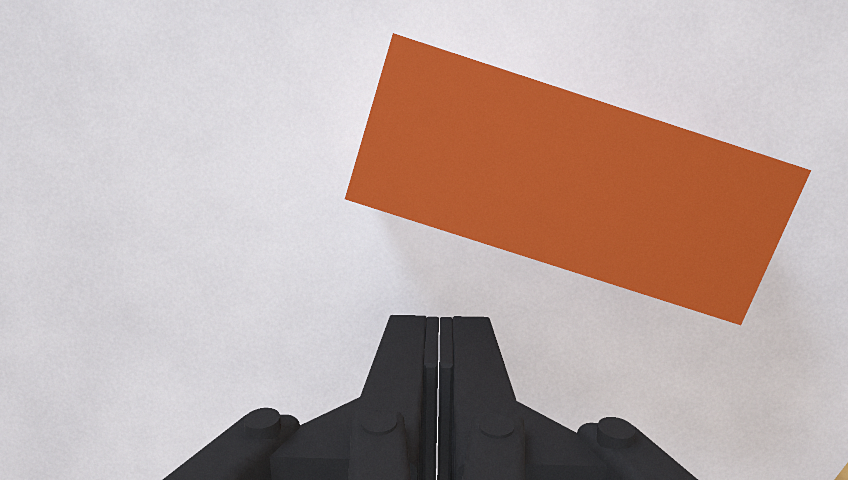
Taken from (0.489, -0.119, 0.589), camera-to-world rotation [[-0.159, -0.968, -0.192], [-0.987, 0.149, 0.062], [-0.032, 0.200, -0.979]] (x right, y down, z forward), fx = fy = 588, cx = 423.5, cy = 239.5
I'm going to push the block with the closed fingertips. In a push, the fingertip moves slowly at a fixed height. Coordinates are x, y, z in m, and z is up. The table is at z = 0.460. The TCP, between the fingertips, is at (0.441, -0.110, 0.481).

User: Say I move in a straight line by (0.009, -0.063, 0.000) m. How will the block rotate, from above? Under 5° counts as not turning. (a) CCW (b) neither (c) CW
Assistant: a

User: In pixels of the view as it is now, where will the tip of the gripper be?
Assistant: (766, 282)

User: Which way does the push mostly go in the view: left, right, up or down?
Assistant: right

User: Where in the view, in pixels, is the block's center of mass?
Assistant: (559, 178)

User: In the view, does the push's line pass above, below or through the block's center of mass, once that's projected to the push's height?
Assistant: Below it

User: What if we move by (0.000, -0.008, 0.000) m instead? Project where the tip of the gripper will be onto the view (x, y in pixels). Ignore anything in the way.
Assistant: (478, 365)

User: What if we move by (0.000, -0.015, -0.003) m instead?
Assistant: (510, 354)
